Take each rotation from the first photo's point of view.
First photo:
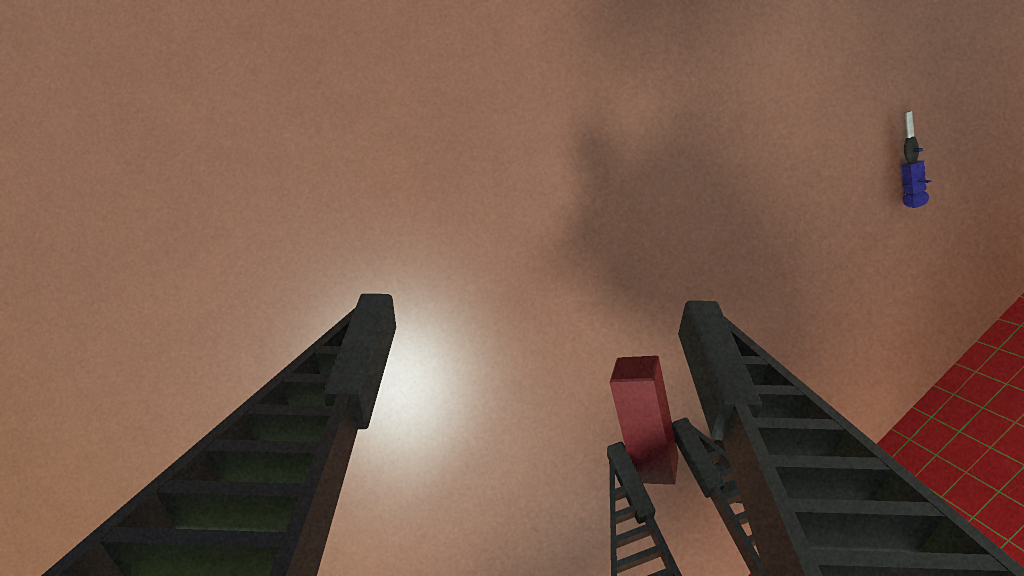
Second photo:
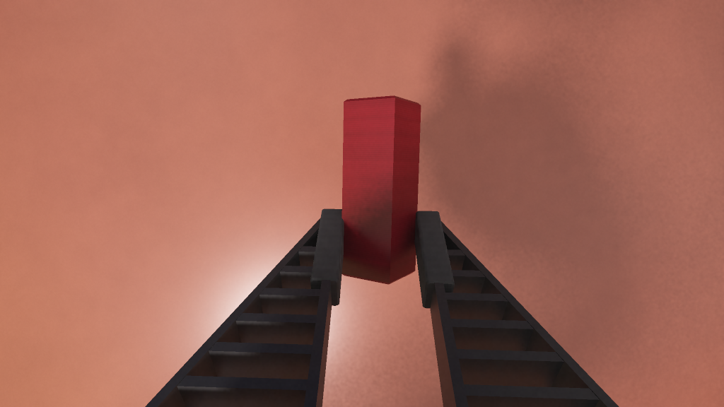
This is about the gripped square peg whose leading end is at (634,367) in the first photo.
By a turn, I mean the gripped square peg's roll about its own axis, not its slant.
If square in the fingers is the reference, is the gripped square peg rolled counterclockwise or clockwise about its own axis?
Clockwise

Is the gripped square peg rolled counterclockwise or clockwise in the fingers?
Clockwise
